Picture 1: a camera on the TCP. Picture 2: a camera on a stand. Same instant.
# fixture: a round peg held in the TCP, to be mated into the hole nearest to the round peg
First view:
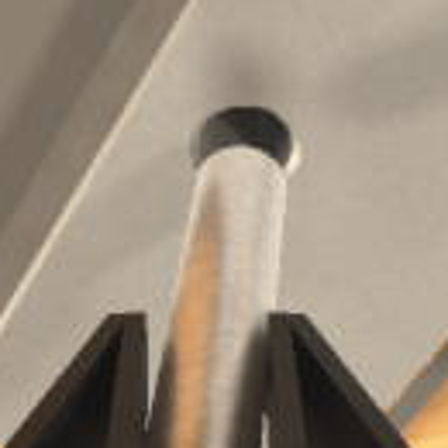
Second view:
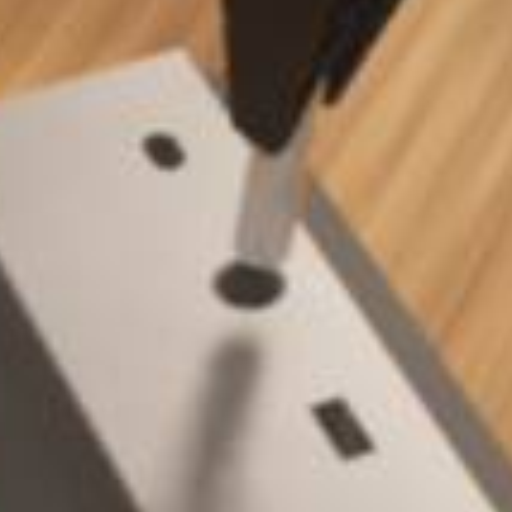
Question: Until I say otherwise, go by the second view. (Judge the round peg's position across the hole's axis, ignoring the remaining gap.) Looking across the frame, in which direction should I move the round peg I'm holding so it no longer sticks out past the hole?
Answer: To the left.
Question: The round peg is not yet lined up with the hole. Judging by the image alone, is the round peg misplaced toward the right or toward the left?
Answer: Toward the right
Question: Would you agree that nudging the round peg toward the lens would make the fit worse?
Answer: Yes
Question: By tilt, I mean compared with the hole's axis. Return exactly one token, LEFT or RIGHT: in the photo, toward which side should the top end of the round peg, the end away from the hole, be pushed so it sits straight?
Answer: LEFT
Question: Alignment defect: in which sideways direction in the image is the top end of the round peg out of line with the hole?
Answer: Right
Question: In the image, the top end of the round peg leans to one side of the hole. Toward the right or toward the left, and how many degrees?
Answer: Toward the right, 7°
